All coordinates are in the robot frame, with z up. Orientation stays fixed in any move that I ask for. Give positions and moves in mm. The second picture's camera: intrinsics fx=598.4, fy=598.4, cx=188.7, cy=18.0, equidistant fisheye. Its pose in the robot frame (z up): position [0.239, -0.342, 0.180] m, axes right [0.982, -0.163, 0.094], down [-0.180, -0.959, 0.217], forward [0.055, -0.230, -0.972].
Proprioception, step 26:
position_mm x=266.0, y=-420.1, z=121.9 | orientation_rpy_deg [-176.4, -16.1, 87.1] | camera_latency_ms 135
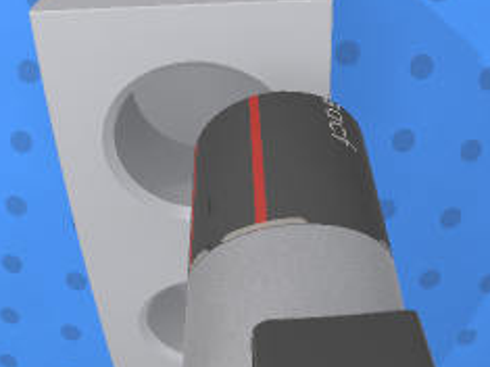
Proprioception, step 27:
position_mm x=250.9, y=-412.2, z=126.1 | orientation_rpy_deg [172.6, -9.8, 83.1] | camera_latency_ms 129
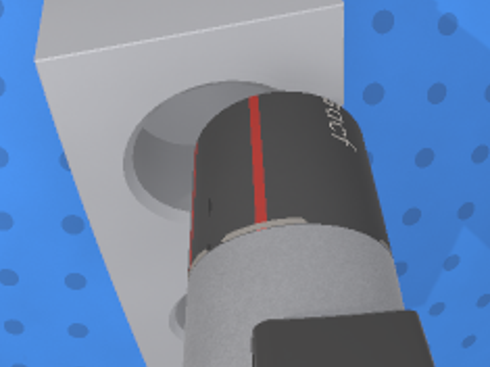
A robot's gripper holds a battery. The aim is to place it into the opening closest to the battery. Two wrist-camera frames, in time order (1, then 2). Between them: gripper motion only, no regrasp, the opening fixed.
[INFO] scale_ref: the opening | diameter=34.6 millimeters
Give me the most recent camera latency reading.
129 ms

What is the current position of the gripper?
x=250.9, y=-412.2, z=126.1

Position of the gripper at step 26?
x=266.0, y=-420.1, z=121.9
